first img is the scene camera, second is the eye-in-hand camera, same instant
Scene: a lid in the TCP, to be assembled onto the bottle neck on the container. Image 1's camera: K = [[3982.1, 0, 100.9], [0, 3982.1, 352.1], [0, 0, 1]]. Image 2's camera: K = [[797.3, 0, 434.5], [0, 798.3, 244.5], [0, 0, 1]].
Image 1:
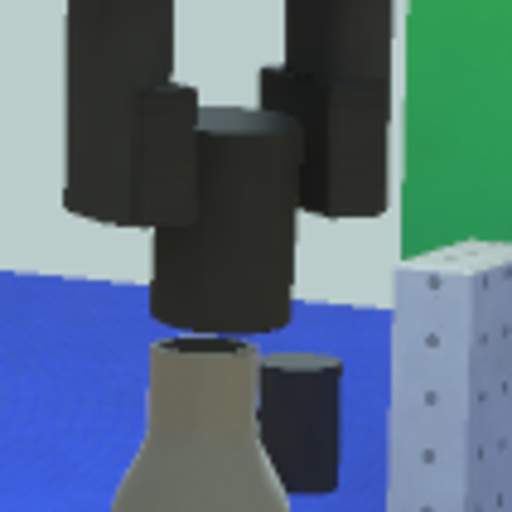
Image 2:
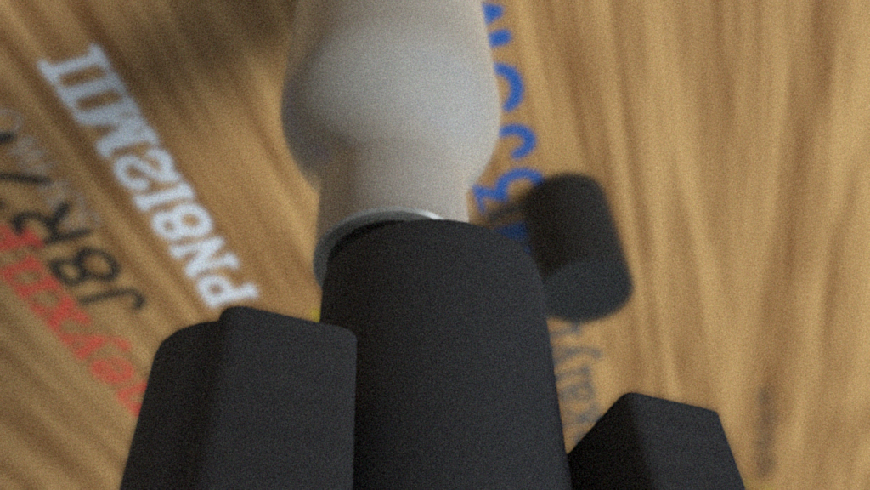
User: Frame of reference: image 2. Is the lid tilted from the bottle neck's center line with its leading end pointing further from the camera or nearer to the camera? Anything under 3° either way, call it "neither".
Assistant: nearer
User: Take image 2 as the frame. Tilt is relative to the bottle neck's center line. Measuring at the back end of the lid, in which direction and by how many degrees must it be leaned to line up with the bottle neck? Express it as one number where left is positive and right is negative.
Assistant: -1.6°
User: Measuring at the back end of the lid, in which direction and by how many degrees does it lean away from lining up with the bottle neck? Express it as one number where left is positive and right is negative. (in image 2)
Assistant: +1.6°
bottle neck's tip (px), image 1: (203, 345)
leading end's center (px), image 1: (220, 318)
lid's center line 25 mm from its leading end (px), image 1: (229, 146)
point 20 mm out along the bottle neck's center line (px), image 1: (206, 206)
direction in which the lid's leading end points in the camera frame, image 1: [-0.05, 0.97, 0.24]
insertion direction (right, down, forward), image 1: [-0.02, 0.98, 0.18]
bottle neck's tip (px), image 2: (393, 269)
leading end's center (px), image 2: (432, 293)
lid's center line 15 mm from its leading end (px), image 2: (435, 439)
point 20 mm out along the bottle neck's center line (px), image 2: (396, 452)
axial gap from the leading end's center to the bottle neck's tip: 0.0035 m
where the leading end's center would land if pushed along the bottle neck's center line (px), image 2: (430, 267)
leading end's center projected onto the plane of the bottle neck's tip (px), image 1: (219, 342)
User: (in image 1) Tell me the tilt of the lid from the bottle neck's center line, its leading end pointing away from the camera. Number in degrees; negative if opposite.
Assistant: 3.9
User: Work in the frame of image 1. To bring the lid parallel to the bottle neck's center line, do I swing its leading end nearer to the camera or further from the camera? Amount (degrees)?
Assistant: nearer, 3.9°
